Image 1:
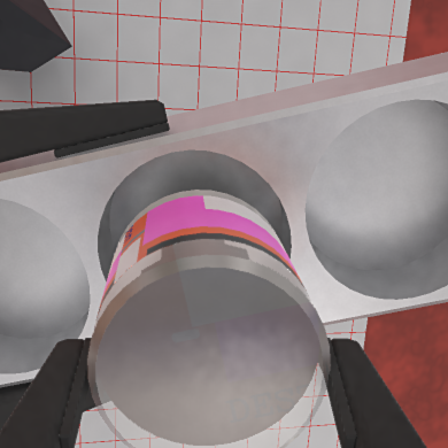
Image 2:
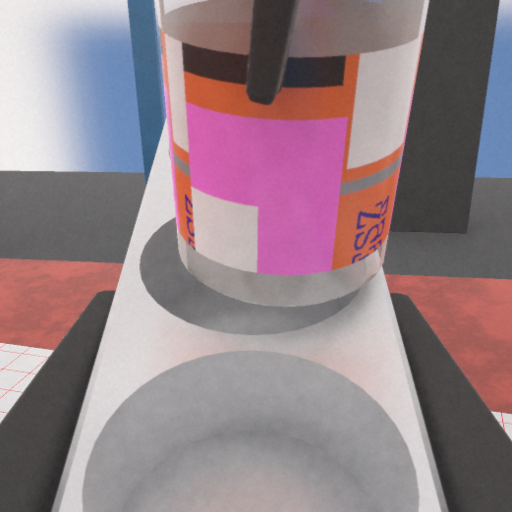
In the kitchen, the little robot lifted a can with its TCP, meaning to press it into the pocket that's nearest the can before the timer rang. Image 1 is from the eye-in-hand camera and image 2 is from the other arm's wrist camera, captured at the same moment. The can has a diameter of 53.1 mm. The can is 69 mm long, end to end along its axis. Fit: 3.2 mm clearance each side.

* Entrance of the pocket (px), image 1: (194, 249)
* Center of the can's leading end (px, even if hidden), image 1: (199, 275)
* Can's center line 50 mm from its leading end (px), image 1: (206, 341)
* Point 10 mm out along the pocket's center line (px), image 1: (193, 259)
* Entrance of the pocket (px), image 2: (252, 256)
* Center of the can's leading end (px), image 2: (280, 248)
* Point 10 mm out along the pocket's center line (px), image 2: (253, 225)
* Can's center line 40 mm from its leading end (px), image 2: (287, 94)
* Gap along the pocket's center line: 2.9 mm
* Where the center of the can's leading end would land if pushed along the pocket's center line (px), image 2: (280, 257)
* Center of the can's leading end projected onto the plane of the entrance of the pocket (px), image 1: (199, 272)
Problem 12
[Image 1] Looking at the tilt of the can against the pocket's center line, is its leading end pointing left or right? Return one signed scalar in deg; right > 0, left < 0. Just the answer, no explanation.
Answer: -3
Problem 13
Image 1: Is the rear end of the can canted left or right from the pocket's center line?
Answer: Right
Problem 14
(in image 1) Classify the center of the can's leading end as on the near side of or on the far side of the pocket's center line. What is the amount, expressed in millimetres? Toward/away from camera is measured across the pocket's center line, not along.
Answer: Far side, 7.1 mm
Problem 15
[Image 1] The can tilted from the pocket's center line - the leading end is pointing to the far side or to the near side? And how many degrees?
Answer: Far side, 1 degree
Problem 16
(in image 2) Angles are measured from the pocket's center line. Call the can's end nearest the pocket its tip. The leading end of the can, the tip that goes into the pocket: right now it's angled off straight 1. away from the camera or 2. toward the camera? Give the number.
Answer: 2
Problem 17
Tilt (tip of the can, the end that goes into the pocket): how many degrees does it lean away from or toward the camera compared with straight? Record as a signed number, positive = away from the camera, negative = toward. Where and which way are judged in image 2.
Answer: -3°
